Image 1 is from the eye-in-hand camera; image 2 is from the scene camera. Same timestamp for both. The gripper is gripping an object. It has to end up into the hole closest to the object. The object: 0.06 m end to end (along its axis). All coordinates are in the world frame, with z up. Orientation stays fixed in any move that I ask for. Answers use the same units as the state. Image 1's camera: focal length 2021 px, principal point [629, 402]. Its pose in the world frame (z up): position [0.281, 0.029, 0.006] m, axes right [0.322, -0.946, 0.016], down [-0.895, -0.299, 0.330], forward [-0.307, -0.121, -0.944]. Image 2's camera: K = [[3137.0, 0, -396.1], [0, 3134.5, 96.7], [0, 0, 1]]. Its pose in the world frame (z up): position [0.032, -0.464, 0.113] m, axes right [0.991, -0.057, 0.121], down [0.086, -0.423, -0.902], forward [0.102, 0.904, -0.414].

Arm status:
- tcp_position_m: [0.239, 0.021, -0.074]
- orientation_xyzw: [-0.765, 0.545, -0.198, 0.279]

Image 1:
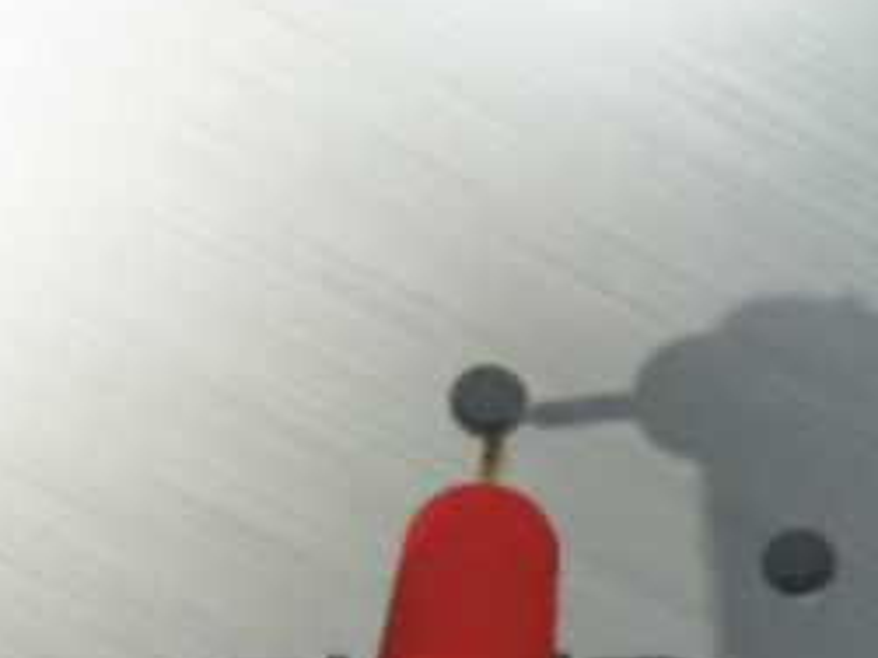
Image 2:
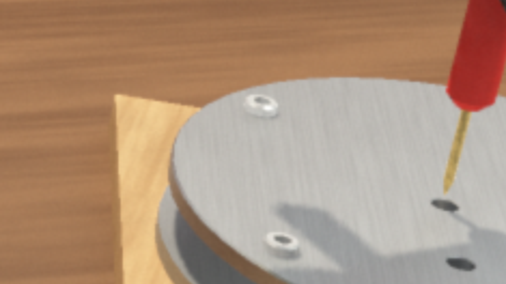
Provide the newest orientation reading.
[-0.765, 0.545, -0.198, 0.279]

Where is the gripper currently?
[0.239, 0.021, -0.074]
